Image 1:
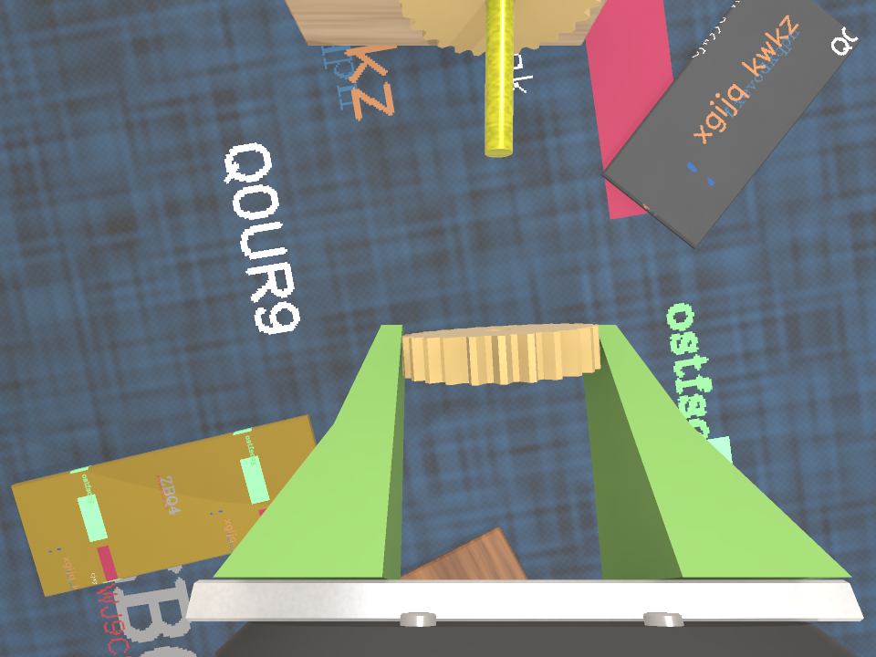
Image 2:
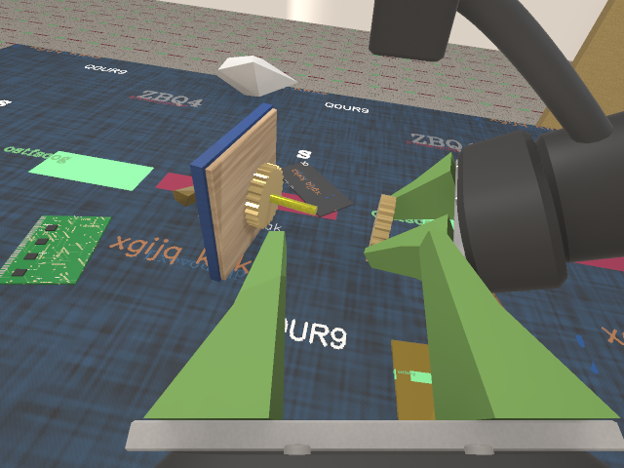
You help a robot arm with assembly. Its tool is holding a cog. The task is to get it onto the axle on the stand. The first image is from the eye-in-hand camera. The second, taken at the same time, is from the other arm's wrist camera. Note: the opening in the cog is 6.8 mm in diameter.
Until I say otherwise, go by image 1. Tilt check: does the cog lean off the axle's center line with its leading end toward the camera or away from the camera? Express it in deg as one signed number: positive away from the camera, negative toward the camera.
1.0
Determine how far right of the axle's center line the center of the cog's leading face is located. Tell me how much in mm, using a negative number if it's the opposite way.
0
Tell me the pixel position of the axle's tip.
(498, 153)
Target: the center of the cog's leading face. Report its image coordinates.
(496, 329)
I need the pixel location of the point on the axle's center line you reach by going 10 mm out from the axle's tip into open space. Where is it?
(498, 197)
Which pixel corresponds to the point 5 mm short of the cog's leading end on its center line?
(498, 350)
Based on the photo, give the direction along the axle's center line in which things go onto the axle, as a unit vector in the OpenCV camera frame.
[0.00, -1.00, -0.06]
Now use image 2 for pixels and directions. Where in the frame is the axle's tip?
(316, 210)
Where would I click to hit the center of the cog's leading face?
(373, 227)
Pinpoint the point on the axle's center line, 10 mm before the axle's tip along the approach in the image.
(329, 214)
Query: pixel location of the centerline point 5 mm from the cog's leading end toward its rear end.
(381, 229)
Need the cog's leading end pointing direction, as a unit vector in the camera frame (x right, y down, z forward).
[-0.96, -0.23, 0.14]
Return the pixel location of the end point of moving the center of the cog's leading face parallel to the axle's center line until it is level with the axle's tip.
(316, 211)
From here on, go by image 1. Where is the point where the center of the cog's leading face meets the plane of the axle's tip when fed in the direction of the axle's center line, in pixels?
(498, 153)
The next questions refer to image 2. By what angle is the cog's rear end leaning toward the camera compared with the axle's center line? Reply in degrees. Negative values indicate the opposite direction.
-1.8
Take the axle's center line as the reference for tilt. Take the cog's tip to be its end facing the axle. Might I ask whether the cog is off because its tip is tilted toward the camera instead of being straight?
Yes
